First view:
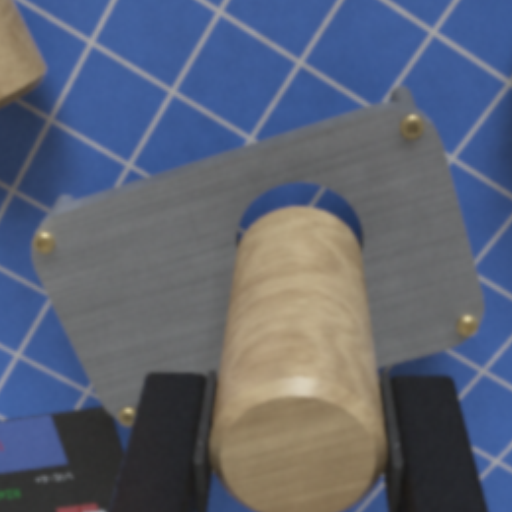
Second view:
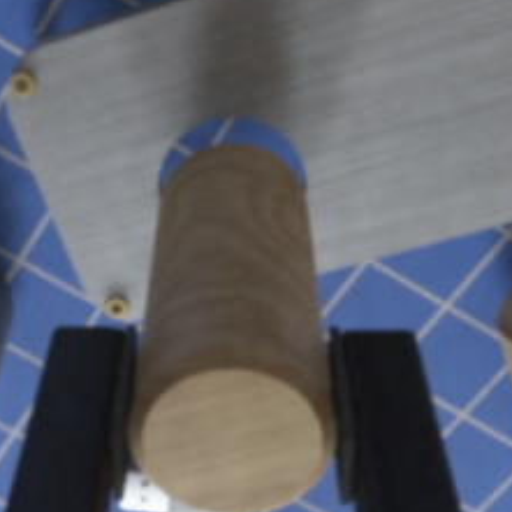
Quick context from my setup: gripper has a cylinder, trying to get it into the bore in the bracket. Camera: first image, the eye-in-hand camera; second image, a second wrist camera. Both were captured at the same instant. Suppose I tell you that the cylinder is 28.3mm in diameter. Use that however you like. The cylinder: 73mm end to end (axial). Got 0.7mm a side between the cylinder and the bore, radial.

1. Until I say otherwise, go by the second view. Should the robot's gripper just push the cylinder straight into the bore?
Yes. It's lined up and straight, so slide it straight in.
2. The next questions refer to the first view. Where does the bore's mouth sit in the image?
(299, 242)
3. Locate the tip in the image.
(298, 261)
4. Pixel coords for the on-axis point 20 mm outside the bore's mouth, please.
(299, 280)
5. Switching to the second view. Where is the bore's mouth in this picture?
(232, 186)
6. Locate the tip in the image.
(233, 206)
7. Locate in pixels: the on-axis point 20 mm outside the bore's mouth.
(231, 232)
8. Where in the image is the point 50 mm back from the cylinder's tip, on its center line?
(232, 351)
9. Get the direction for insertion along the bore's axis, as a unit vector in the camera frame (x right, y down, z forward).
[0.06, -0.46, 0.89]
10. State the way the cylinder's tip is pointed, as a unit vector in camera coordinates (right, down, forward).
[0.06, -0.46, 0.88]
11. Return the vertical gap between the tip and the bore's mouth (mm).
10 mm
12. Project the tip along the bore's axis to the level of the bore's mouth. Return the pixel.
(233, 185)
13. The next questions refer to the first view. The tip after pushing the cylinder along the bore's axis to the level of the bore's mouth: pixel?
(298, 243)
